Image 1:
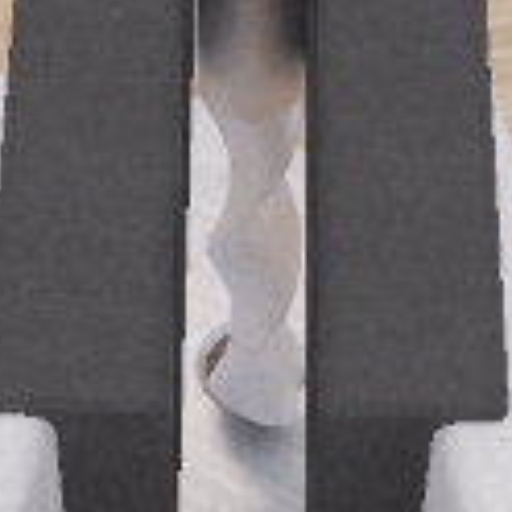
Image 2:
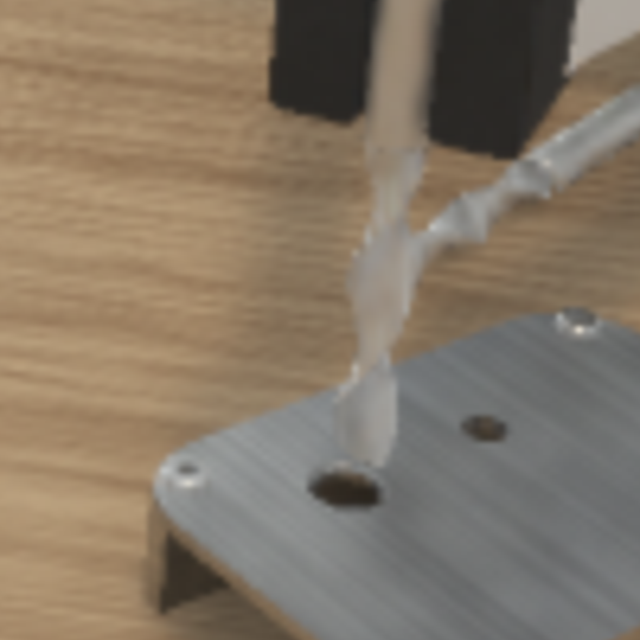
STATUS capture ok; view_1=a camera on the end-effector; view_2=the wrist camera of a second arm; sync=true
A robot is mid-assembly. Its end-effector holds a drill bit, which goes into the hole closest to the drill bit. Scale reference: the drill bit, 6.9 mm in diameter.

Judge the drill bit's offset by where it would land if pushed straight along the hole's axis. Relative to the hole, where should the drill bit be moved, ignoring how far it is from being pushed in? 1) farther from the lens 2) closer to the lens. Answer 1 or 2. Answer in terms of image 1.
1
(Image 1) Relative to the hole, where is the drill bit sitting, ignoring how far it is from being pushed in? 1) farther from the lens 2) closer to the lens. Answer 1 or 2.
2
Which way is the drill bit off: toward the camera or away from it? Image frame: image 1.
Toward the camera, 4.2 mm.
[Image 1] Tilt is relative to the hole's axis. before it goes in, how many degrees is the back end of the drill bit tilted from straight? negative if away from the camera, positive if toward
-2°
